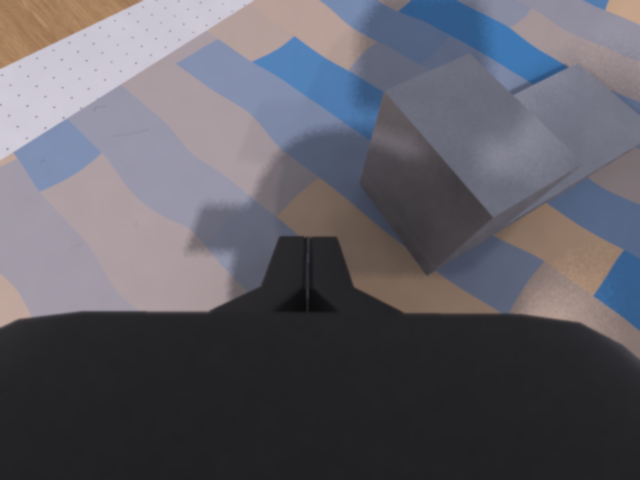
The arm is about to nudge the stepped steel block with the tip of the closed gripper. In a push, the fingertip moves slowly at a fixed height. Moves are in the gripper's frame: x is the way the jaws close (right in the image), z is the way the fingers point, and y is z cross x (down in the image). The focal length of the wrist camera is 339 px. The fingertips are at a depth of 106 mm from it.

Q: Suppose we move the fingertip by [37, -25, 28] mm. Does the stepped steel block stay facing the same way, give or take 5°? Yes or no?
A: No

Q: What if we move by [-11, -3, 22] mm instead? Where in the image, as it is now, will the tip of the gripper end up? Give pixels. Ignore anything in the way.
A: [278, 223]

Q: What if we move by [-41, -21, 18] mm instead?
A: [183, 177]
